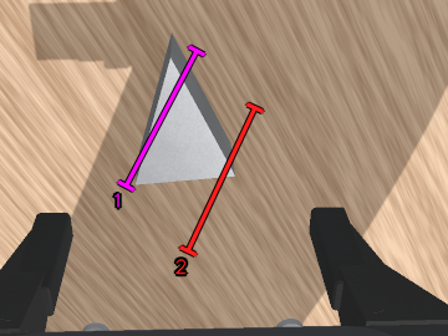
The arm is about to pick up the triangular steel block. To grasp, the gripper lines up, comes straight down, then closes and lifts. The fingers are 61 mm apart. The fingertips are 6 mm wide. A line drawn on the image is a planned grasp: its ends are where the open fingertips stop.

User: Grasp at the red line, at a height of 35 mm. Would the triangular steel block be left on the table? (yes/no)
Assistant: yes
